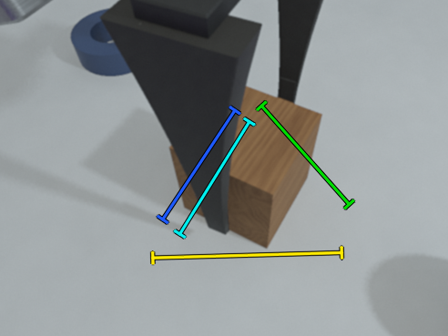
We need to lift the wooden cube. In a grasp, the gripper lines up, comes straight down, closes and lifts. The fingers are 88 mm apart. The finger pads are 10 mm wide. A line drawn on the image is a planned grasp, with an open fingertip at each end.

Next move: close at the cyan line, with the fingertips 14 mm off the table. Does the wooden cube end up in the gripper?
Yes.
